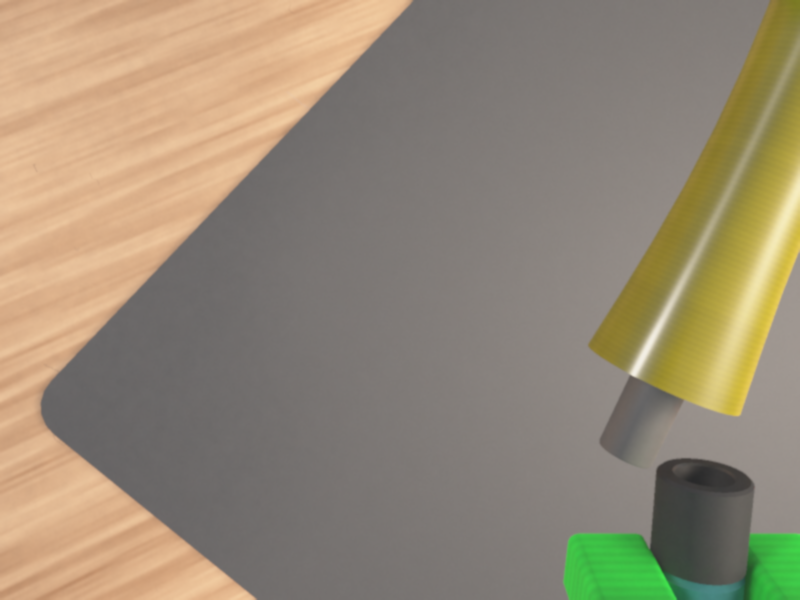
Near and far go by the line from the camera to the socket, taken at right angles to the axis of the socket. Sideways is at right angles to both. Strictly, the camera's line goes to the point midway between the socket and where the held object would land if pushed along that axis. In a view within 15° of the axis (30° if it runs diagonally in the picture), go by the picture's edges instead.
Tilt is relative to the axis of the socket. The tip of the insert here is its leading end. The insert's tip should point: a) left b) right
b

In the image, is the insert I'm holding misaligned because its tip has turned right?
No

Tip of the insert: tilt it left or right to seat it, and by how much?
Right by 20°

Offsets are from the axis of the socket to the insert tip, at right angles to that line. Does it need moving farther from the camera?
Yes.

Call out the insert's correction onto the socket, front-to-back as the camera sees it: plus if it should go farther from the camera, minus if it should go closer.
+4.6 mm

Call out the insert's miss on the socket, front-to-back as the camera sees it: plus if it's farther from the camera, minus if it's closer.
-4.6 mm

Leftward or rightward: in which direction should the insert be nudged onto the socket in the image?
Rightward
